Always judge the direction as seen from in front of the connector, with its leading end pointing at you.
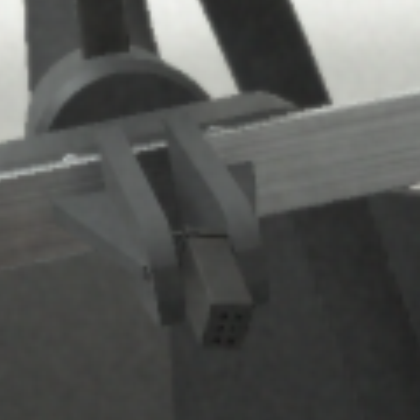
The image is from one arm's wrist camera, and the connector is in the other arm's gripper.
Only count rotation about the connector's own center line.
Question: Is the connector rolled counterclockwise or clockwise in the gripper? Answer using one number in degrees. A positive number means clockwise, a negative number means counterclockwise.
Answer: 18
